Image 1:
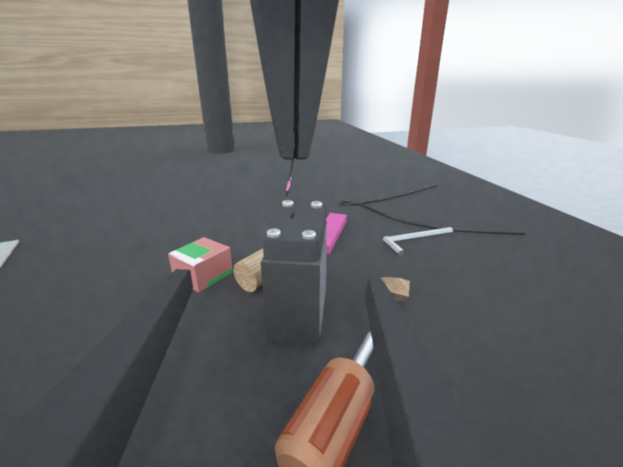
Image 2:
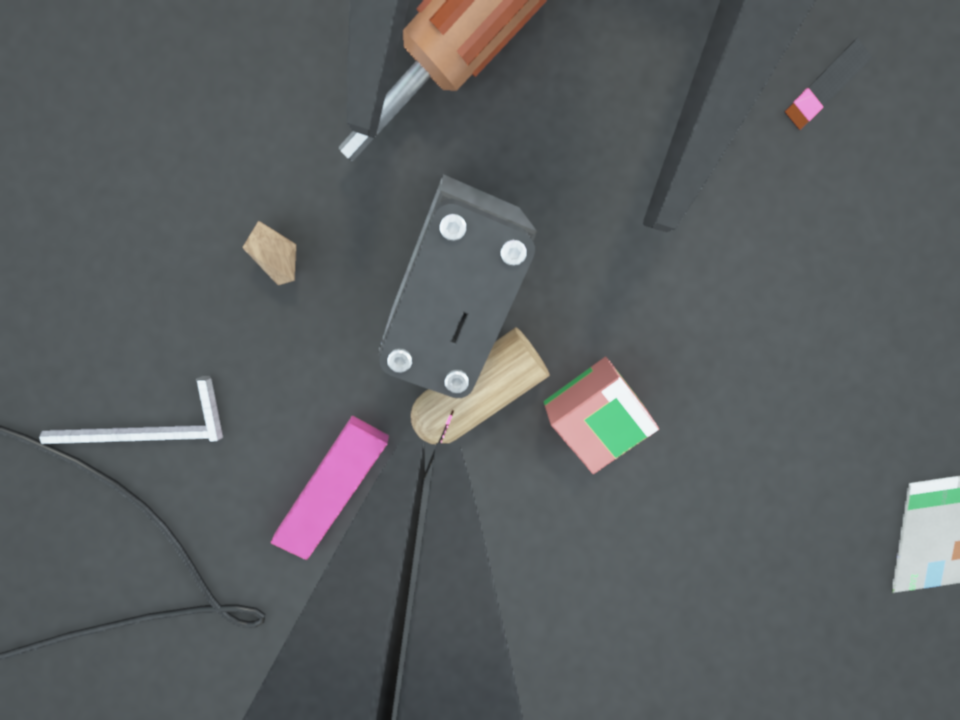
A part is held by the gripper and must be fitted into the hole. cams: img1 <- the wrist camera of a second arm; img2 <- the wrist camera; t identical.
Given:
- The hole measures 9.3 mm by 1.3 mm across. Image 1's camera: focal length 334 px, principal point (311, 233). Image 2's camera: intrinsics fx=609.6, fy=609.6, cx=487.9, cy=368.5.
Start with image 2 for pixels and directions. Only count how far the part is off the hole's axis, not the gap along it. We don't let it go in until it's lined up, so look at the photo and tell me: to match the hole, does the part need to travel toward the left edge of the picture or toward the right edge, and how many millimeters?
Toward the right edge, 3.3 mm
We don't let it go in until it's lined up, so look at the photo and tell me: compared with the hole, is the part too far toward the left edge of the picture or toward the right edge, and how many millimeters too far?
Toward the left edge, 3.3 mm
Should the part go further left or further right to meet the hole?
right
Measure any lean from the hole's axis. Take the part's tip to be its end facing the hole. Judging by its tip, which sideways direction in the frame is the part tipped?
Right
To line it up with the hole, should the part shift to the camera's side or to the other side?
the camera's side
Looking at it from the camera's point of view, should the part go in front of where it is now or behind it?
front
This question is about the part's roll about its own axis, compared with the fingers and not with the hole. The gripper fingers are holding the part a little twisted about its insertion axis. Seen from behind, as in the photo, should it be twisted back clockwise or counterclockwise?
Counterclockwise
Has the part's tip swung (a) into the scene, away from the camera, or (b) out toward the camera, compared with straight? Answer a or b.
a
